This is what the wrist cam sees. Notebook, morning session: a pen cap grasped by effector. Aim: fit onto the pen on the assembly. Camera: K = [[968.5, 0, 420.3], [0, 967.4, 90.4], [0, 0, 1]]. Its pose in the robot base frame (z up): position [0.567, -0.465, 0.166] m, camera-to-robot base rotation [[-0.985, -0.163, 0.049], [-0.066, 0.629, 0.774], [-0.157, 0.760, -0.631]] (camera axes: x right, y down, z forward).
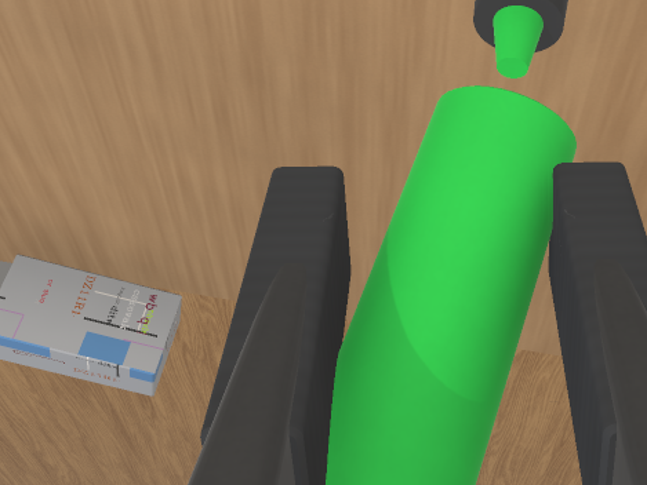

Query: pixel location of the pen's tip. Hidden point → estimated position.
(512, 68)
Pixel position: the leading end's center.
(506, 127)
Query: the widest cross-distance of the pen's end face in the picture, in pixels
31 px
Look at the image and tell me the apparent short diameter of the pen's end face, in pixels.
21 px
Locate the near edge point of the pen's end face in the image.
(513, 57)
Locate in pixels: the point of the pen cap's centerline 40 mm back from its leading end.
(394, 447)
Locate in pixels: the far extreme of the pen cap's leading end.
(503, 160)
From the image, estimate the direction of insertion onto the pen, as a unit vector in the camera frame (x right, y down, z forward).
[0.16, -0.76, 0.63]
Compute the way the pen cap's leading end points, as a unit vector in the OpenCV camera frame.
[0.33, -0.81, 0.48]
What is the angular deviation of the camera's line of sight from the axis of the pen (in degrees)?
49°
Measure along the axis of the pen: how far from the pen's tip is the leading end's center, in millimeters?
12.8 mm
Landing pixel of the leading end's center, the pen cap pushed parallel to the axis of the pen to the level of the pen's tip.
(515, 51)
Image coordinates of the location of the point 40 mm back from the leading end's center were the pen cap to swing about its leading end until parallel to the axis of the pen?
(464, 448)
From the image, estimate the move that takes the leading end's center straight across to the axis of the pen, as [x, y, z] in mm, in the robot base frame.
[0.0, 3.5, 0.0]
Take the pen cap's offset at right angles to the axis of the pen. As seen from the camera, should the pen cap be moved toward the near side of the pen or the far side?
far
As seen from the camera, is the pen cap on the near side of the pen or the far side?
near
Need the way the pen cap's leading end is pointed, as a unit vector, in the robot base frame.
[-0.17, -0.16, -0.97]
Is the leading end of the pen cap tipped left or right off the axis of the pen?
Right
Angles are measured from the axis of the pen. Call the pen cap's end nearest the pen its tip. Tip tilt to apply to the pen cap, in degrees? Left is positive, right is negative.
+10°
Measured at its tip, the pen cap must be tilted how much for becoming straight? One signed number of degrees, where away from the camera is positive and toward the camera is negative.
+9°
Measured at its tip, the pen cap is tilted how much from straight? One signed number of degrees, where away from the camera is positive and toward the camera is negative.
-9°
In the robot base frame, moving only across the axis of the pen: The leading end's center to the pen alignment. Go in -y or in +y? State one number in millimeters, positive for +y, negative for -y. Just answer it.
3.5
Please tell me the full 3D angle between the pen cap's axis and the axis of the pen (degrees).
13°
